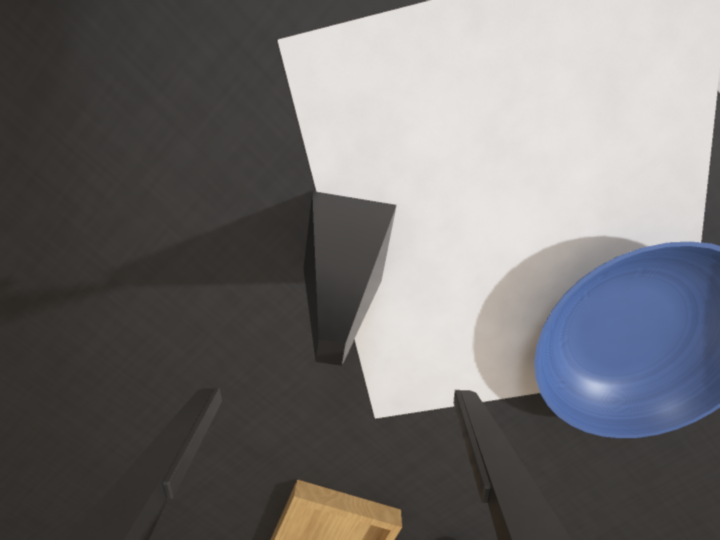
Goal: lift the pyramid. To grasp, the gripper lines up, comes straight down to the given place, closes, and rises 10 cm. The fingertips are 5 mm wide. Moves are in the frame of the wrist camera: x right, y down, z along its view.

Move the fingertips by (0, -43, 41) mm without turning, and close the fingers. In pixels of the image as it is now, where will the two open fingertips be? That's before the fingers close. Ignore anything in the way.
(255, 259) and (430, 259)

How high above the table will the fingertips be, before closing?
119 mm

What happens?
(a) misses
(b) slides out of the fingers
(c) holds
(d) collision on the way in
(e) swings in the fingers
a

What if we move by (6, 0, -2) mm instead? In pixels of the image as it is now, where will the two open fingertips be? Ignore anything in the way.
(238, 396) and (474, 397)

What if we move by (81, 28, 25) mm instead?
(461, 448) and (657, 450)

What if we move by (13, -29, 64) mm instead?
(295, 289) and (448, 289)

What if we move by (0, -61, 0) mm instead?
(221, 197) and (453, 196)

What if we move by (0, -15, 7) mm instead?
(228, 343) and (448, 344)

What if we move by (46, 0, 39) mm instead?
(367, 364) and (545, 365)

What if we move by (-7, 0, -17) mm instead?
(174, 413) and (443, 415)

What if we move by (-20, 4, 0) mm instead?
(157, 407) and (389, 408)
